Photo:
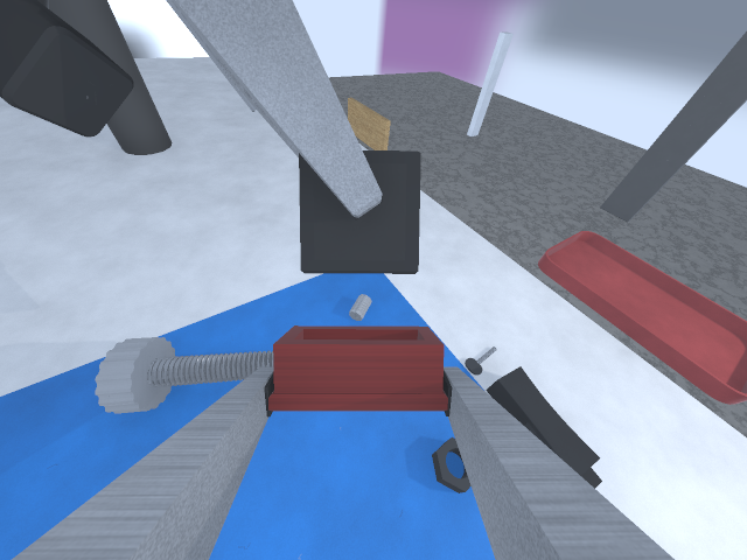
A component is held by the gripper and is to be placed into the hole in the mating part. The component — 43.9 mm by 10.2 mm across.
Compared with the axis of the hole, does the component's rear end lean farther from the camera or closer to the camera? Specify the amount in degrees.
0°

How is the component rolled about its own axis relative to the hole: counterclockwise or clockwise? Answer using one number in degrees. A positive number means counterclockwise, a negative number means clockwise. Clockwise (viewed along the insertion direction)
0

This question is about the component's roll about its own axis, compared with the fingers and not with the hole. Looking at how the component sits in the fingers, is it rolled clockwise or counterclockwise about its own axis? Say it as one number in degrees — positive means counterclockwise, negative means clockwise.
0
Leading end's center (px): (360, 273)
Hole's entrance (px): (360, 334)
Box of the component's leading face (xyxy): [304, 272, 415, 274]
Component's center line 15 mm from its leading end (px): (360, 234)
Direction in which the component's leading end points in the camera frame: [-0.01, 1.00, 0.08]
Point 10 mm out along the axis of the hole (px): (360, 309)
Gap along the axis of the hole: 24.4 mm
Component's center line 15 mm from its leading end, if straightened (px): (360, 234)
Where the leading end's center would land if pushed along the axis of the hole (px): (359, 334)
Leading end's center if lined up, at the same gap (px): (360, 273)
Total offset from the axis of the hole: 0.2 mm
